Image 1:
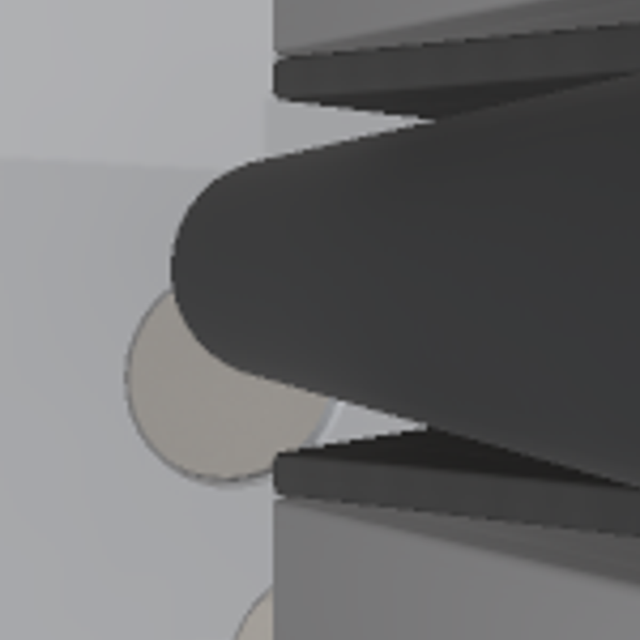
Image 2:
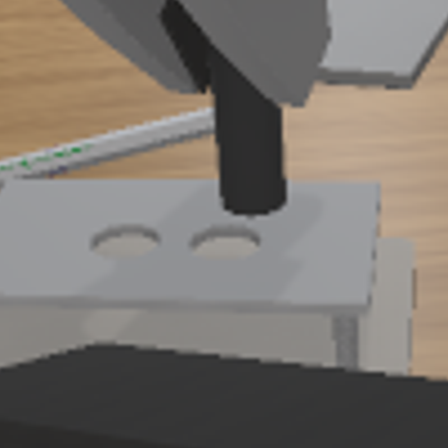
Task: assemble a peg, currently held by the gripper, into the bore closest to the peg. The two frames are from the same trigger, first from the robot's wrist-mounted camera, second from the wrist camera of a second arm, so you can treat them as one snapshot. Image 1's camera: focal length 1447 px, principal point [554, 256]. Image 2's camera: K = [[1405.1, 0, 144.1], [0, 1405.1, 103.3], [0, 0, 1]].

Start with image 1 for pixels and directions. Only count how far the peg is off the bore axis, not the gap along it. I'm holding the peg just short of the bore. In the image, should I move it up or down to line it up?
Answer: down

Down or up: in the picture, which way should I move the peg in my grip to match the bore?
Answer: down
